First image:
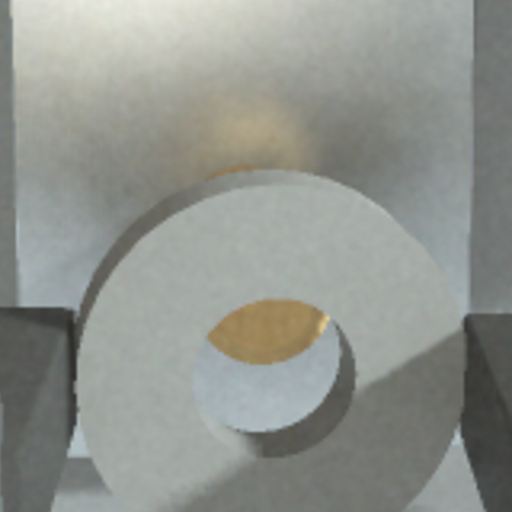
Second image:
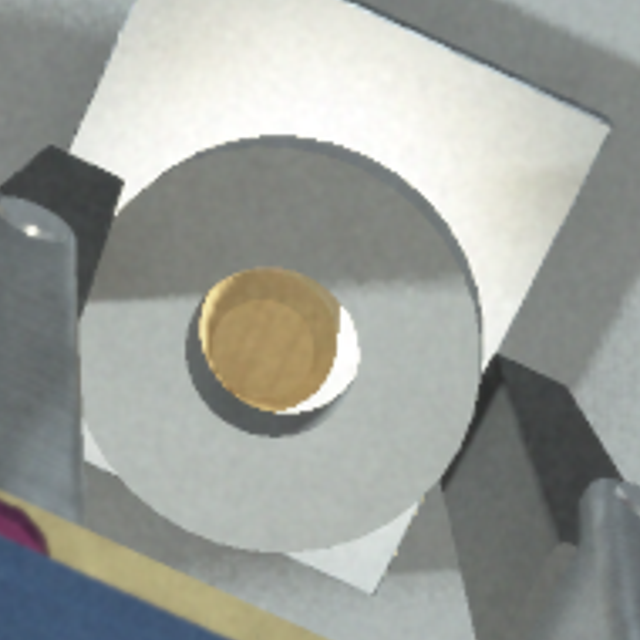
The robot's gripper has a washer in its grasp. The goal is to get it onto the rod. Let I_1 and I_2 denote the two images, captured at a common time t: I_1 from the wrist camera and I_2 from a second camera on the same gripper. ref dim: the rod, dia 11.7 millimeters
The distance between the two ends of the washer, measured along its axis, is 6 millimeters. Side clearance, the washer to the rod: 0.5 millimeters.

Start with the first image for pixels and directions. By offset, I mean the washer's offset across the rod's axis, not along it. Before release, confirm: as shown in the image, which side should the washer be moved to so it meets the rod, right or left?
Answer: Right

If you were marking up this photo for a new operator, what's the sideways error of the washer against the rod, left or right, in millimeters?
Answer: Left, 1.2 mm

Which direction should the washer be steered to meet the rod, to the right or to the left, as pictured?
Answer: It should be steered to the right.

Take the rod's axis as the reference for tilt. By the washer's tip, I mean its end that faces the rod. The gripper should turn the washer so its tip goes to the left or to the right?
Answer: So the tip goes to the right.

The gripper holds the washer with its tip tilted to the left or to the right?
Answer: The tip is tilted to the left.

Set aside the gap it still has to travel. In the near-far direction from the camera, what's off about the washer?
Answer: It's too far from the camera.

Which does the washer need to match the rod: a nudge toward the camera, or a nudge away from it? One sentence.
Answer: It needs a nudge toward the camera.

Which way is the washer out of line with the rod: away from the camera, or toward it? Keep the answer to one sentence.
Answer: It is out of line away from the camera.
